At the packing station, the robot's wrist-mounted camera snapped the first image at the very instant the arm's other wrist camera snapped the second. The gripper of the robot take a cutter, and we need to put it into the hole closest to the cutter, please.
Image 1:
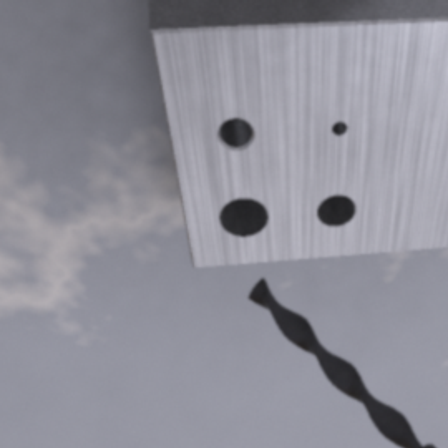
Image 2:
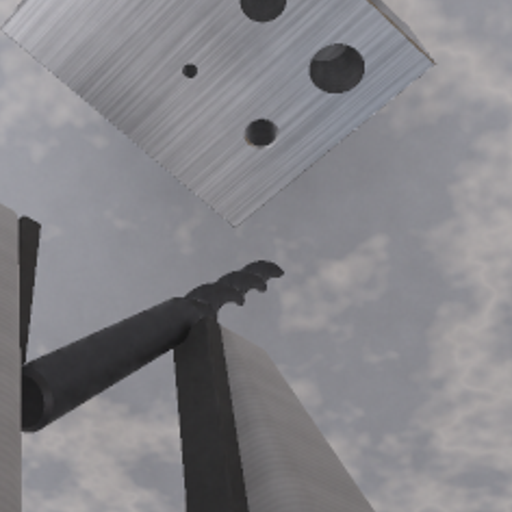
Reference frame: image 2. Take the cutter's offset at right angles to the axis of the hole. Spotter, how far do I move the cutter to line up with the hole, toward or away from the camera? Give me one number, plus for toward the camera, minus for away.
+1.2 mm
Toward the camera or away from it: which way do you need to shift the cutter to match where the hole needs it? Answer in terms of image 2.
Toward
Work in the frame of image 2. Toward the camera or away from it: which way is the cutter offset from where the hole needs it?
Away
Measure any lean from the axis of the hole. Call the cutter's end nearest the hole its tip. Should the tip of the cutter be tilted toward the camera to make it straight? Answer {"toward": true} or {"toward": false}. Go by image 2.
{"toward": true}
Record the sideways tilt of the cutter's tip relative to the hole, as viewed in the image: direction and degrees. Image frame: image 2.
Right, 15°
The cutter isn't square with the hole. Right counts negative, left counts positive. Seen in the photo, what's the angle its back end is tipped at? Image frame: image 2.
15°
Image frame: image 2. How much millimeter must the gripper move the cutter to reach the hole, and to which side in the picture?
1.5 mm to the right
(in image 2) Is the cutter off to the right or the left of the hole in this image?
The left
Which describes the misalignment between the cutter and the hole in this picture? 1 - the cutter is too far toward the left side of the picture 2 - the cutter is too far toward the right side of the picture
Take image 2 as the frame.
1
